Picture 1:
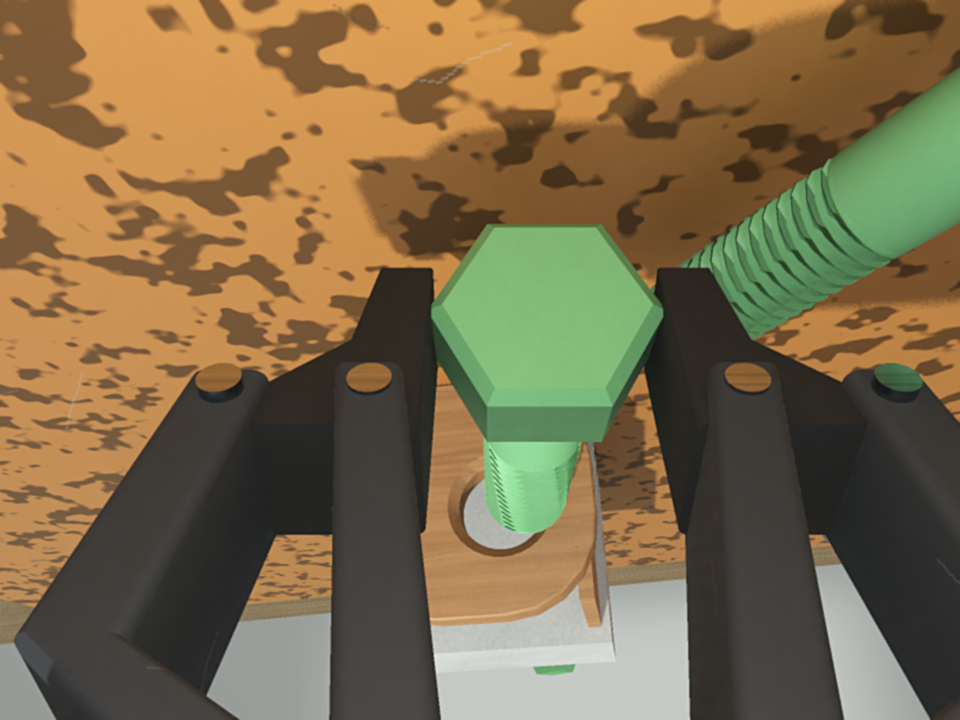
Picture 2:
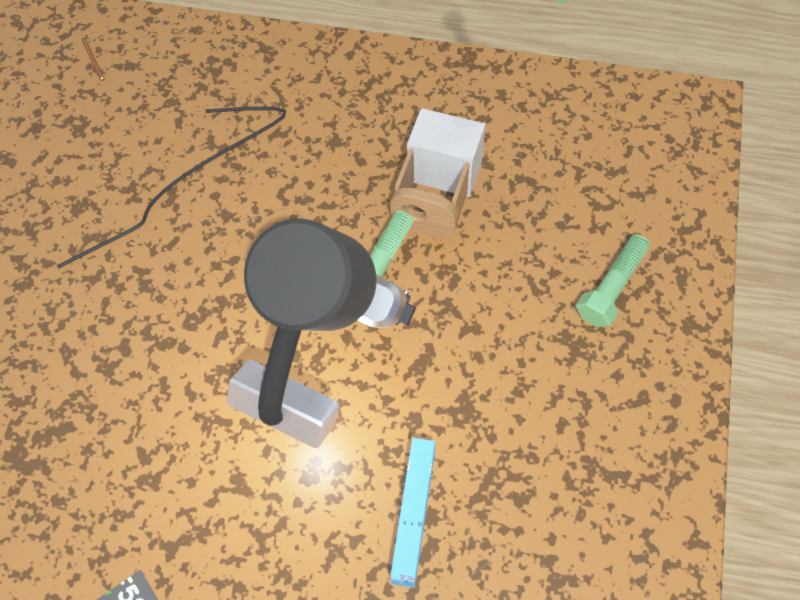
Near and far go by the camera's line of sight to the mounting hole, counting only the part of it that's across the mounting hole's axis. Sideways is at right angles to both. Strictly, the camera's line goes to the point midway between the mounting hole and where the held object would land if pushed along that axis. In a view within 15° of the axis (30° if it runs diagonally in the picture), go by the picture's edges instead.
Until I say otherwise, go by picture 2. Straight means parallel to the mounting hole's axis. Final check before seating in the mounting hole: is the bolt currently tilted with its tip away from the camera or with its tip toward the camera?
It is tilted with its tip 2° toward the camera.
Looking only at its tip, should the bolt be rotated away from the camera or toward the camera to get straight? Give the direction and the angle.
Away from the camera, 2°
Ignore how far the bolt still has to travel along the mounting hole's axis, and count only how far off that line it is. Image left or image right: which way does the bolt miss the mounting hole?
Image left
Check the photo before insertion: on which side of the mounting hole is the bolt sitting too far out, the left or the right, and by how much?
The left, 5.6 mm
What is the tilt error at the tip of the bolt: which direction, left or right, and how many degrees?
Right, 8°
